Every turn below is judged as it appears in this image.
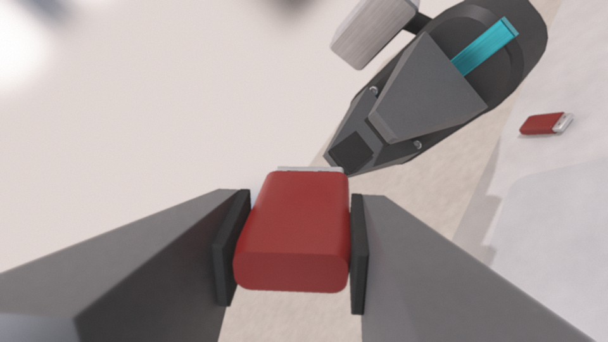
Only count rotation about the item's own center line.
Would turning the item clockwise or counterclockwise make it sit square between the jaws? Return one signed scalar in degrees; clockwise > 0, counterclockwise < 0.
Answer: 2
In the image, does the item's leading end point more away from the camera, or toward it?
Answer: away
